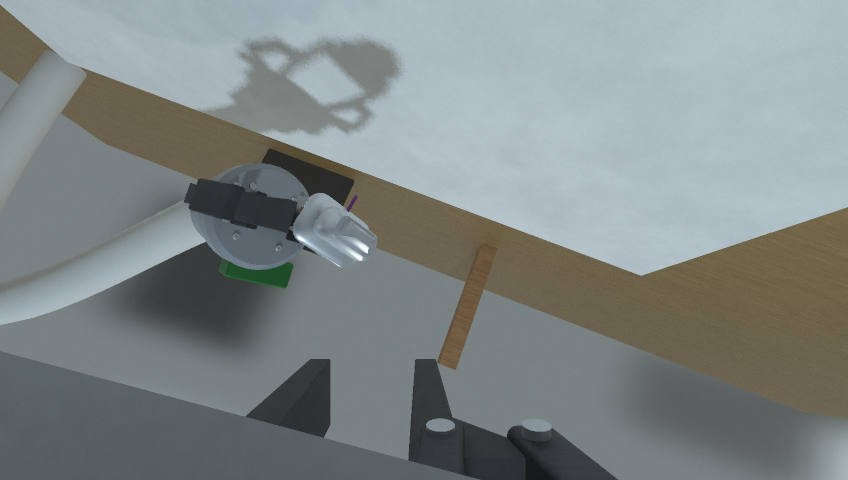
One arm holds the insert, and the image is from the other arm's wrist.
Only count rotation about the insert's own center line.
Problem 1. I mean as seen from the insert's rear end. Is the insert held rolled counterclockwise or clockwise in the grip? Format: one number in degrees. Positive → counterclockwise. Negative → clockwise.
15
